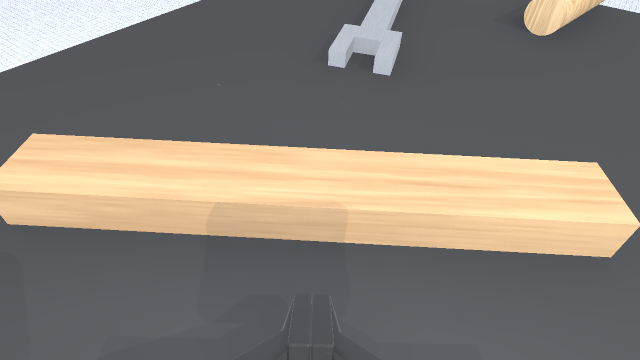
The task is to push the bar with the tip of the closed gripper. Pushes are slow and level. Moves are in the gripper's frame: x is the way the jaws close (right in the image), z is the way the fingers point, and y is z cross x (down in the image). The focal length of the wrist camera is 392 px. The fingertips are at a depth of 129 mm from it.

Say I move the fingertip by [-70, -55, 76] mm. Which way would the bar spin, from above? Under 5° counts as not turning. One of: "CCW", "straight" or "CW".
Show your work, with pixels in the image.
The push goes from [311, 313] to [177, 134].
In the image, it goes mostly up.
The center of mass is at [309, 192]. Projected to the push's height, it's at [309, 184].
The push's line passes left of the center of mass.
Pushing up, left of the center of mass, turns it clockwise.
Answer: CW
